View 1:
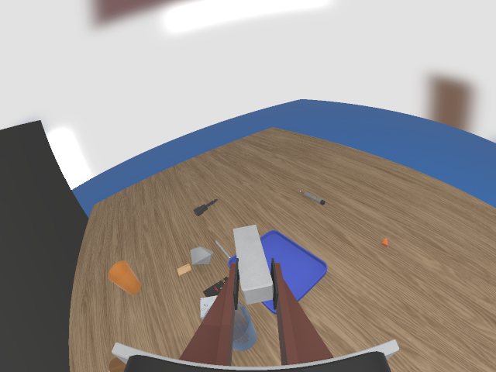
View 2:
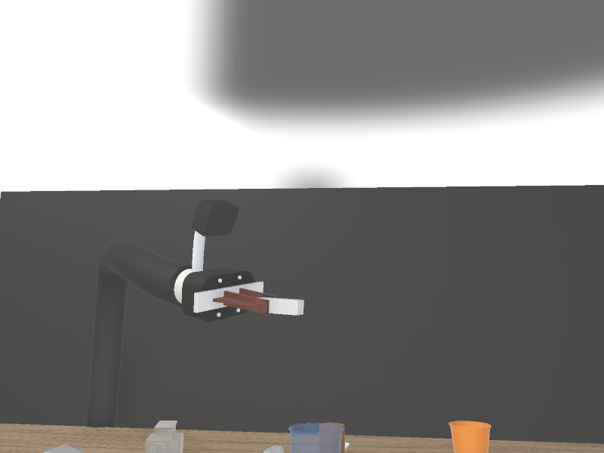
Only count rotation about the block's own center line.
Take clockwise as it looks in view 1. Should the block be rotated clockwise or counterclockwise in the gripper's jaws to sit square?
clockwise
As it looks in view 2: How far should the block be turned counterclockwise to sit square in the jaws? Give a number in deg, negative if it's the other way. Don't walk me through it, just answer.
7
